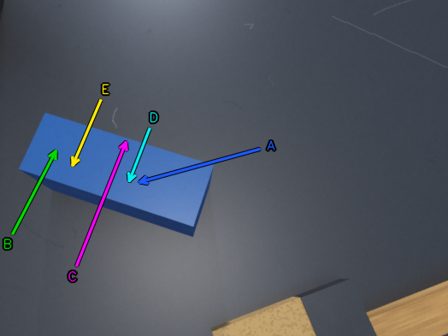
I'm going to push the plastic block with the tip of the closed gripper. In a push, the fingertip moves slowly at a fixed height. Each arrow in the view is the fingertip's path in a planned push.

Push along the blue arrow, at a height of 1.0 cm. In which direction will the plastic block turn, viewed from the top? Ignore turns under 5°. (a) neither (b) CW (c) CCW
b
